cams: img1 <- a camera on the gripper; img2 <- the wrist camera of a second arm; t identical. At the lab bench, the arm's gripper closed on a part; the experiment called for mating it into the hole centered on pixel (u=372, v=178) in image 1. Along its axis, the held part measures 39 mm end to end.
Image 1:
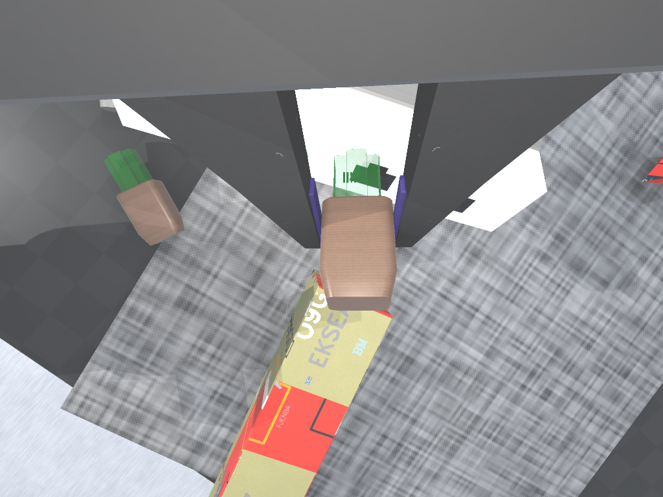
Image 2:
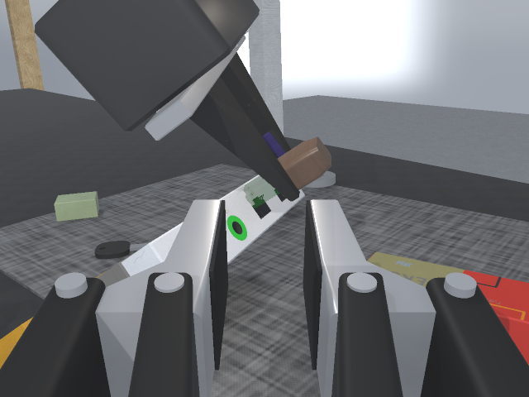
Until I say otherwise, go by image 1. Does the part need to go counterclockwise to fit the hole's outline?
No
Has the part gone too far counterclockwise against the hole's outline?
Yes
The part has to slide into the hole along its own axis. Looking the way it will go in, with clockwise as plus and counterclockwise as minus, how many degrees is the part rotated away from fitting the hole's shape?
-18°
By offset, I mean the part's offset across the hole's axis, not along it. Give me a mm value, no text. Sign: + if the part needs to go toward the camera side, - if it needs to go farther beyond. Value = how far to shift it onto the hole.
-8.6
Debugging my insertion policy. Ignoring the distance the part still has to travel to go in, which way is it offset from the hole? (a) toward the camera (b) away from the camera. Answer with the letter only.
a
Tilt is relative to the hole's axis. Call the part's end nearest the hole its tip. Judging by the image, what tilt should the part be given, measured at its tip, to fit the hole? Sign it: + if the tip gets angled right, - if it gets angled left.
8°
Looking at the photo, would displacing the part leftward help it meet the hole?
No
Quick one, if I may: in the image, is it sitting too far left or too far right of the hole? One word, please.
left
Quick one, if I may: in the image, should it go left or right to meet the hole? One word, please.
right
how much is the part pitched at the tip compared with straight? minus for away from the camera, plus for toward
+3°
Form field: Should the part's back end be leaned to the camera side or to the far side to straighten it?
The back end should be leaned 3° to the camera side.
